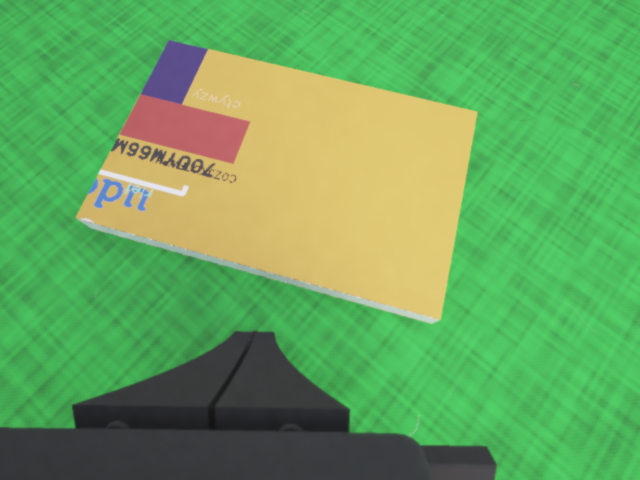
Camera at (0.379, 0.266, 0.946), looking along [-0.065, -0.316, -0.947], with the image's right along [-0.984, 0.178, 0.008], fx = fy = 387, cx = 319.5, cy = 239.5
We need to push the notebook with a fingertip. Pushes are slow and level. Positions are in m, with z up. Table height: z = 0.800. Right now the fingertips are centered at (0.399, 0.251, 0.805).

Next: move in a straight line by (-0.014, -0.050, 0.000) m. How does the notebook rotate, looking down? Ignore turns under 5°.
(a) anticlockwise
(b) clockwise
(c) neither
c
